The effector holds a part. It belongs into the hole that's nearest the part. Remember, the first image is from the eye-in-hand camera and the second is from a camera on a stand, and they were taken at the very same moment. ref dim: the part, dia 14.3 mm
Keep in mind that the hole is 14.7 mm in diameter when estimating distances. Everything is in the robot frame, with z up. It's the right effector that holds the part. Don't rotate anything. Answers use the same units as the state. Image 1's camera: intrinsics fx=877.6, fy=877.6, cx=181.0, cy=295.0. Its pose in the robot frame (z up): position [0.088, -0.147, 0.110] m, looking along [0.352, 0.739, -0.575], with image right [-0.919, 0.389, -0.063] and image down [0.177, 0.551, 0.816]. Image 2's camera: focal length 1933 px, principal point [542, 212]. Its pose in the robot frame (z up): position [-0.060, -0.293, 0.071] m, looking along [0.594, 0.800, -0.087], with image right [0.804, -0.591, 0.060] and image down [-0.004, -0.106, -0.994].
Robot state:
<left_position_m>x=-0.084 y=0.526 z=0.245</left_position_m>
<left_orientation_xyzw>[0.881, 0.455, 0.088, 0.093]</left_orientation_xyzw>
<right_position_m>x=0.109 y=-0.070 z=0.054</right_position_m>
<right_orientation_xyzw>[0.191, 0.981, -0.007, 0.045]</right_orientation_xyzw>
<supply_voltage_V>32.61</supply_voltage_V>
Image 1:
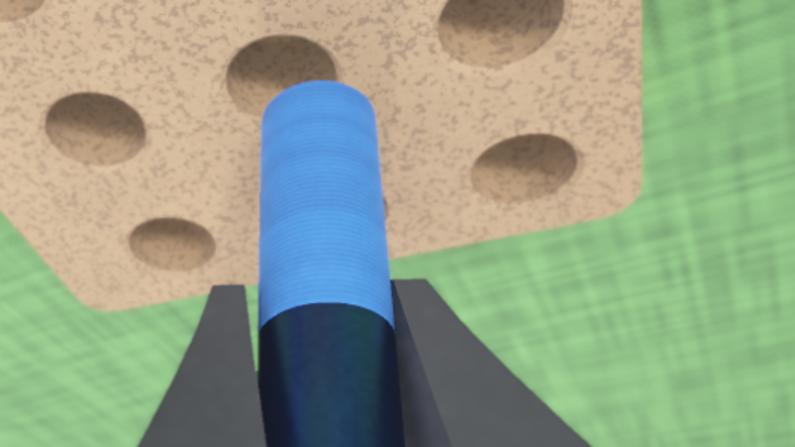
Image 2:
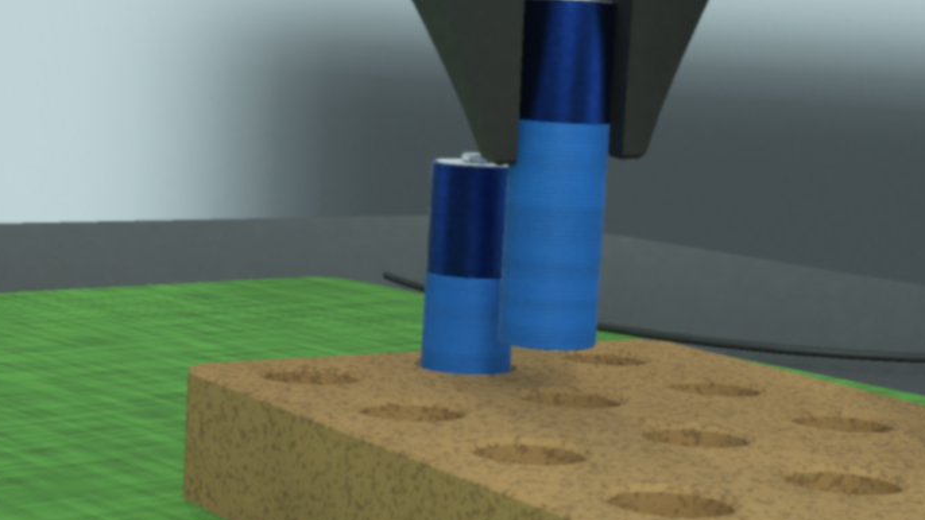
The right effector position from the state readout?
x=0.109 y=-0.070 z=0.054
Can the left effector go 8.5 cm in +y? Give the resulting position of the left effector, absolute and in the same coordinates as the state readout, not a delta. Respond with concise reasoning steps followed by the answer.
Now at x=-0.084 y=0.526 z=0.245
Move by x=0.000 y=0.085 z=0.000
x: -0.084 + 0.000 = -0.084
y: 0.526 + 0.085 = 0.611
z: 0.245 + 0.000 = 0.245
Answer: x=-0.084 y=0.611 z=0.245
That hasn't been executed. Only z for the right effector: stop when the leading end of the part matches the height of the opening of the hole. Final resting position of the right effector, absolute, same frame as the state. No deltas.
x=0.109 y=-0.070 z=0.046
